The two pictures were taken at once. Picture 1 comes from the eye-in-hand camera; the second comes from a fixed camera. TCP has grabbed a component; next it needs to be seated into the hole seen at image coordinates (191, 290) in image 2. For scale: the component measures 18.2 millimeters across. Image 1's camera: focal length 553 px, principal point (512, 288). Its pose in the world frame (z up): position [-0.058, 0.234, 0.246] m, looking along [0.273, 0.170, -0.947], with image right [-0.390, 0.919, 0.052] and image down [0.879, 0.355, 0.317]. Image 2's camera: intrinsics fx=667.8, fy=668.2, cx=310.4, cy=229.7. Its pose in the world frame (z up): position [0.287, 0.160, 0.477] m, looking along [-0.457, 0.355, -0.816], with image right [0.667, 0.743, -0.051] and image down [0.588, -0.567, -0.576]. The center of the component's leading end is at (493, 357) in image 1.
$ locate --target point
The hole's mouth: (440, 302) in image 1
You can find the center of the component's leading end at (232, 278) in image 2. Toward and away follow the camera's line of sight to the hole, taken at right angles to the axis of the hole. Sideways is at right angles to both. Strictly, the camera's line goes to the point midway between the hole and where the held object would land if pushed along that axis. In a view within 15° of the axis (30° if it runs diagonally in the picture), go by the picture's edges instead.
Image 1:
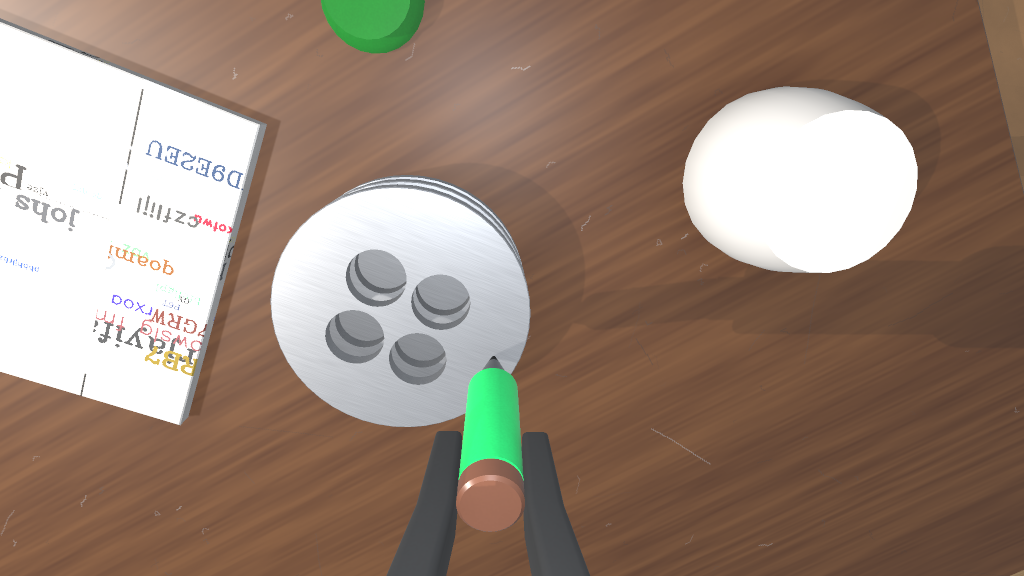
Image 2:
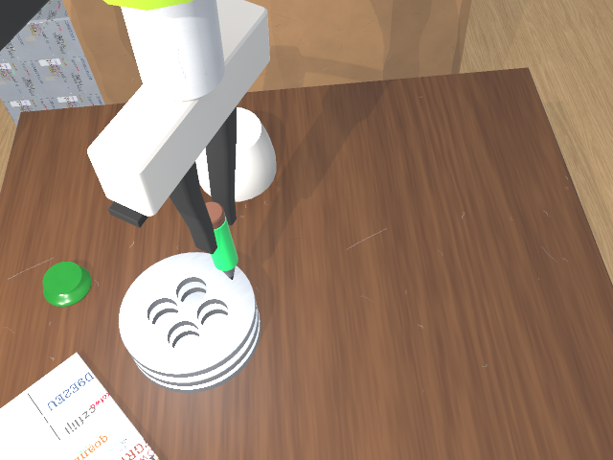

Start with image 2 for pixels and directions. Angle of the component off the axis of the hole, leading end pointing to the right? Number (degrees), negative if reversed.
1
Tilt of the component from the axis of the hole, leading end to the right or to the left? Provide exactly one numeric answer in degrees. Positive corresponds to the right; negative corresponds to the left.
1
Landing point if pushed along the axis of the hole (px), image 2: (232, 279)
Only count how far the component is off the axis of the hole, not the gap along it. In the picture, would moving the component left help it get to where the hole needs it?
Yes
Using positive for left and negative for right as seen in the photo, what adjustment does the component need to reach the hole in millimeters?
+32.0 mm
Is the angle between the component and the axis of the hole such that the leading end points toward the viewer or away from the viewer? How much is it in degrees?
1° away
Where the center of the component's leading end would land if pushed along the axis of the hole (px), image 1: (493, 356)
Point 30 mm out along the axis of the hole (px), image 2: (183, 269)
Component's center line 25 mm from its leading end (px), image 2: (226, 262)
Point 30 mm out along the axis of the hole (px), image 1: (434, 332)
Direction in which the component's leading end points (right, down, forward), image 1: [-0.02, -0.32, 0.95]
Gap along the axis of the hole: 1.2 mm
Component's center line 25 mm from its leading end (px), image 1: (493, 387)
